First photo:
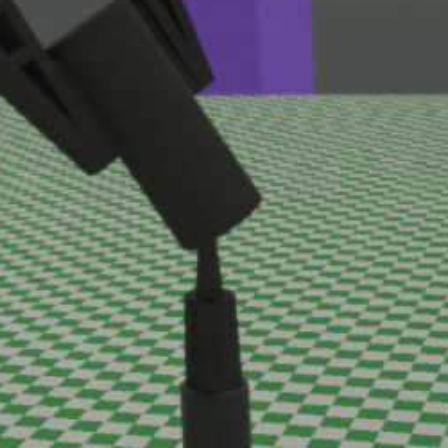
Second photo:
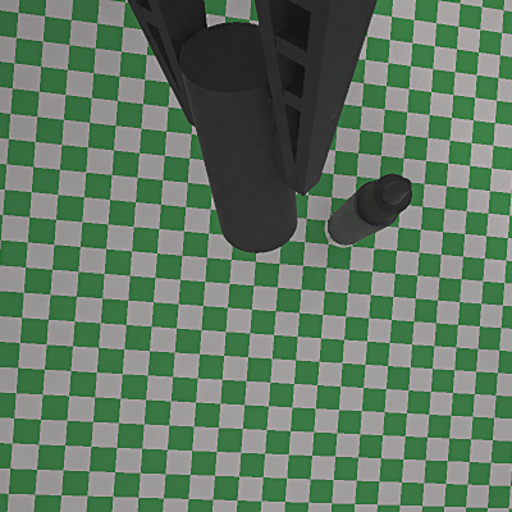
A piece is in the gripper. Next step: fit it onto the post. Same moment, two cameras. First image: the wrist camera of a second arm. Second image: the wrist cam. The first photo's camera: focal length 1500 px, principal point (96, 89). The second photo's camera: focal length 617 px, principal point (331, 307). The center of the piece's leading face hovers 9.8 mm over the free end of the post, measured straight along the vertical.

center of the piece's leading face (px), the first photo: (223, 223)
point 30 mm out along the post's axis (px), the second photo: (451, 152)
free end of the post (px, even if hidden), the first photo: (206, 235)
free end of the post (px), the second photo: (404, 185)
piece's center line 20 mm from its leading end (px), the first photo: (151, 119)
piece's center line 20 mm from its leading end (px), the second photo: (247, 148)
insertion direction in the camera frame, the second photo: [-0.14, -0.01, 0.99]

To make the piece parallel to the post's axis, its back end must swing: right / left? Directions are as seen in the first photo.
right
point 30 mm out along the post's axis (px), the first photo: (198, 69)

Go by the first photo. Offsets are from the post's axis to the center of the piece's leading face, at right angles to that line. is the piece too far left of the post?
no
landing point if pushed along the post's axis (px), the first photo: (226, 284)

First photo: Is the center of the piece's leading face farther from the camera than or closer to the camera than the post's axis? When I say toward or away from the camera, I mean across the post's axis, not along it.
closer

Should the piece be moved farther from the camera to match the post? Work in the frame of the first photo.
Yes
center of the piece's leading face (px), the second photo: (259, 222)
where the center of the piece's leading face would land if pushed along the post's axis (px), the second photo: (257, 228)
